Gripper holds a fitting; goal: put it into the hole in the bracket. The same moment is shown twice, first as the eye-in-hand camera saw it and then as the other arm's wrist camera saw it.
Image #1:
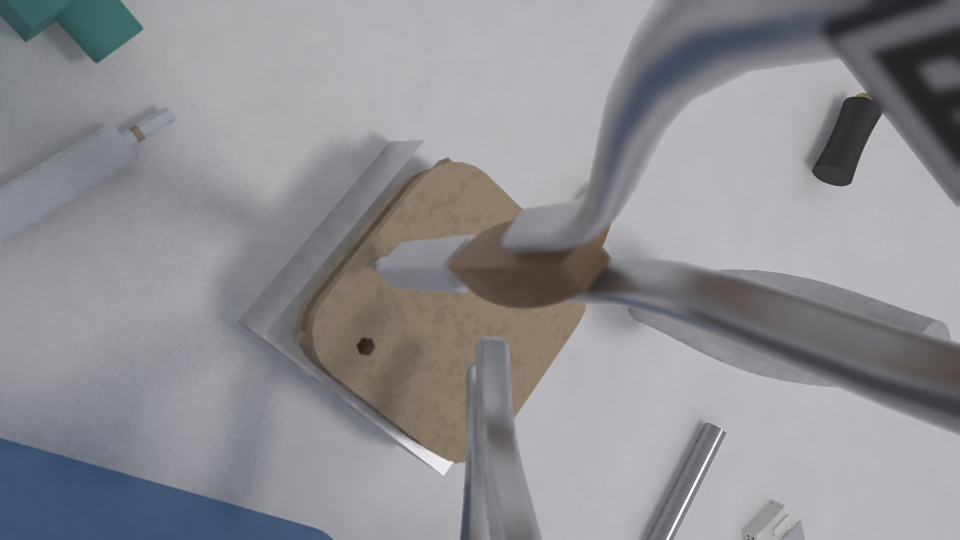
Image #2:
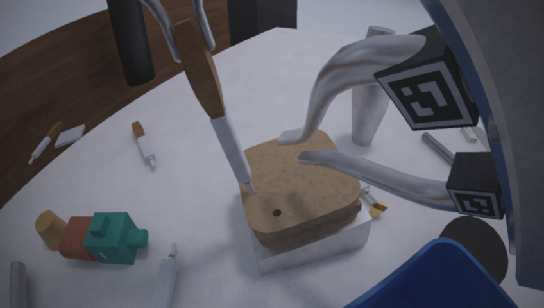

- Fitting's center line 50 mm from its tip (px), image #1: [452, 264]
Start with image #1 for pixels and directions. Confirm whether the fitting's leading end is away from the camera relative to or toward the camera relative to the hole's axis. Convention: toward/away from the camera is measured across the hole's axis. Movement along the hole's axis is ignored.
Away
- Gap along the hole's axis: 0 mm
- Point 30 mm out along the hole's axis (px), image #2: [263, 177]
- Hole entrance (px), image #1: [365, 346]
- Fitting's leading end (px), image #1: [382, 265]
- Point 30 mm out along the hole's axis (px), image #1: [401, 358]
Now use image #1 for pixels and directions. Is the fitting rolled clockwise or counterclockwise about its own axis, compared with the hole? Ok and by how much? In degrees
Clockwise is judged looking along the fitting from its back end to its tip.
Clockwise, 5°
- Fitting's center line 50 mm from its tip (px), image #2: [223, 127]
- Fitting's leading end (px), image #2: [251, 192]
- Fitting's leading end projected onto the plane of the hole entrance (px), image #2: [251, 192]
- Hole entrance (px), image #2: [276, 212]
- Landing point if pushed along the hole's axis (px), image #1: [382, 265]
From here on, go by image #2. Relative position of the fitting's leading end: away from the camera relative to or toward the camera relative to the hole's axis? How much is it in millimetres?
Away, 21 mm
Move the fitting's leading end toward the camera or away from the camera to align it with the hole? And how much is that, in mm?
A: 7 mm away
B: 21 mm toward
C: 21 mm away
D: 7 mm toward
B
